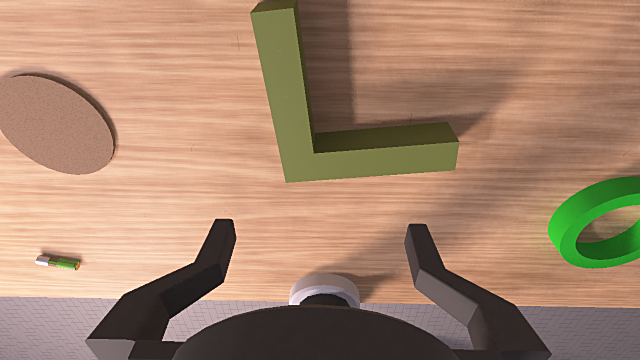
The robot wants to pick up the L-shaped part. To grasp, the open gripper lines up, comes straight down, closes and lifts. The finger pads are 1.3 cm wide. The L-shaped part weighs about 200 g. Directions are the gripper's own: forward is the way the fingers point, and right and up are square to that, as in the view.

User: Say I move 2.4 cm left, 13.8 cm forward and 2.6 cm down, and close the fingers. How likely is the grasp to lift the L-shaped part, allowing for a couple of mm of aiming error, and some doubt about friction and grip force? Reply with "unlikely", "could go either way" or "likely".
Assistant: likely
